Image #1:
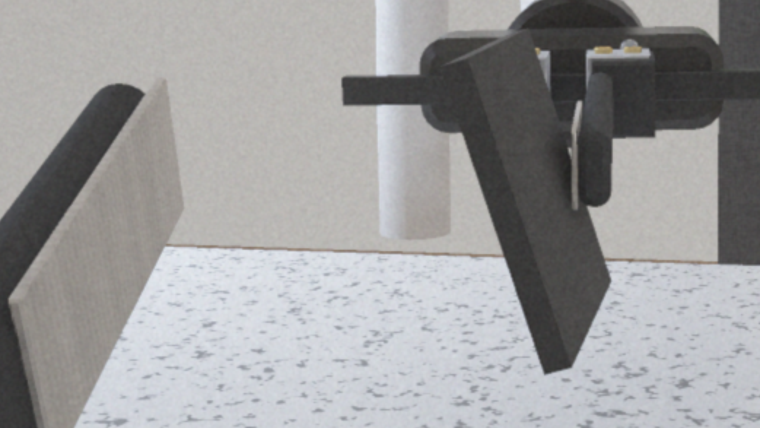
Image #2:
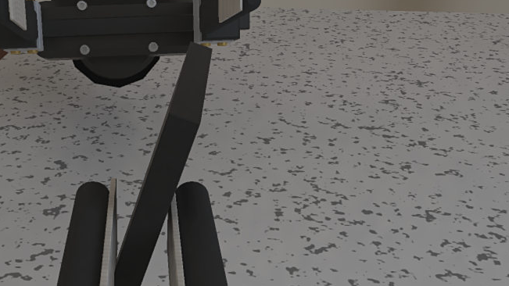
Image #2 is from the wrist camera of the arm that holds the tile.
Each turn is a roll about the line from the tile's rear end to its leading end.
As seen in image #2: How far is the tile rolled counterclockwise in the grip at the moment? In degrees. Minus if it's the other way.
-17
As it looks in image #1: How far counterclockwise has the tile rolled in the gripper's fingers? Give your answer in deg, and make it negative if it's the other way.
+17
